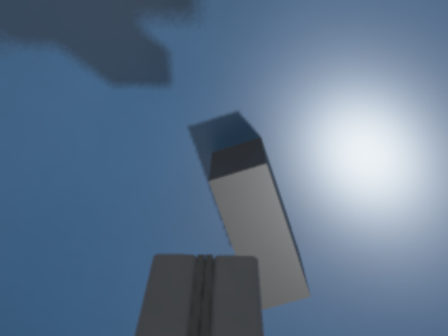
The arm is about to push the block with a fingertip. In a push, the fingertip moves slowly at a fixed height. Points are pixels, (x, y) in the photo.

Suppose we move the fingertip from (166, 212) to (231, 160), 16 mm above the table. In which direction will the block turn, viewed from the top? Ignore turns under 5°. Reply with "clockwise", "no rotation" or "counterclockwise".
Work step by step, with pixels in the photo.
In the photo, it goes mostly right.
The center of mass is at (258, 220).
The push's line passes above the center of mass.
Pushing right, above the center of mass, turns it clockwise.
Answer: clockwise
